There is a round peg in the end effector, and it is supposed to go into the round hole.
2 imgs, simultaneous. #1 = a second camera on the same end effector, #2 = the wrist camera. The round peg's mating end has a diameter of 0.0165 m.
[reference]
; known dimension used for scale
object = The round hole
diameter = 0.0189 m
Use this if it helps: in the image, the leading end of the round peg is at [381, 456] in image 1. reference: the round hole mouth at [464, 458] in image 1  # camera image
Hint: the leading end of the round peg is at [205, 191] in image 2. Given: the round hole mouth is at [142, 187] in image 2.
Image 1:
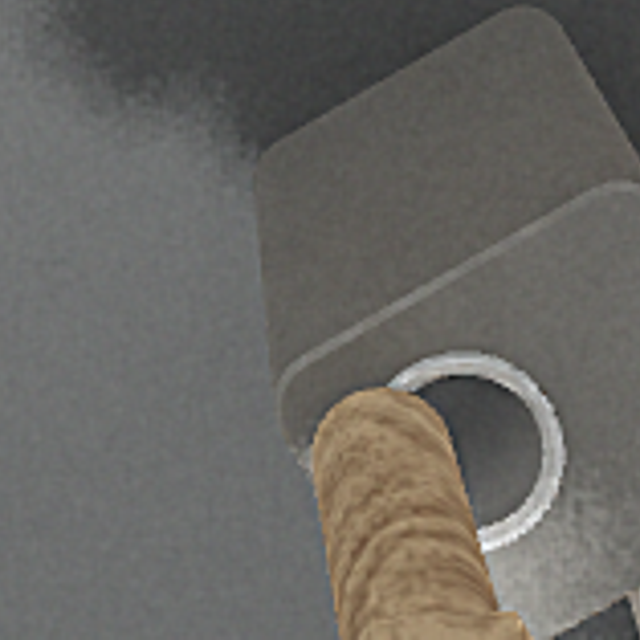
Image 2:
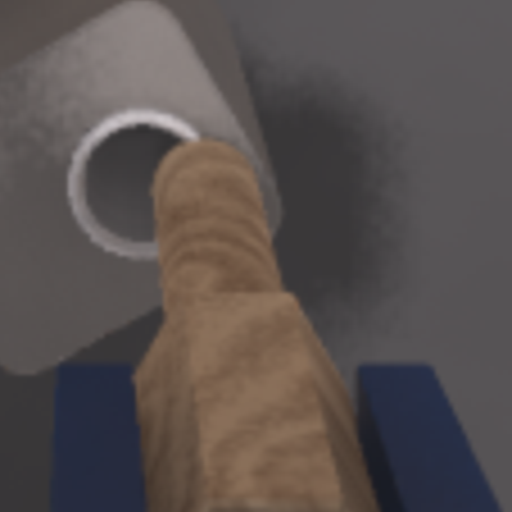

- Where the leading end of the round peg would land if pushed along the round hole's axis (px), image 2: [205, 190]
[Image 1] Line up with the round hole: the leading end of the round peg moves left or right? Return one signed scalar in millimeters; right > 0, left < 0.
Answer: +9.4
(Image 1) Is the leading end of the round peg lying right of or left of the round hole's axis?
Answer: Left
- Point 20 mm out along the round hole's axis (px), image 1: [493, 566]
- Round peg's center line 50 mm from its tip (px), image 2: [243, 418]
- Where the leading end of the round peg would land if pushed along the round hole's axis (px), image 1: [381, 454]
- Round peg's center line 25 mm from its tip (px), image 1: [413, 597]
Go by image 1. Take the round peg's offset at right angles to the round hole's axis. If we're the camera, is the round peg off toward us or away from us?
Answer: toward us
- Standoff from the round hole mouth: 0.4 mm
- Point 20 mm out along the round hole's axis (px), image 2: [152, 265]
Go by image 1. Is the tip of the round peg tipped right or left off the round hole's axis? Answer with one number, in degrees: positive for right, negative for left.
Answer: -1
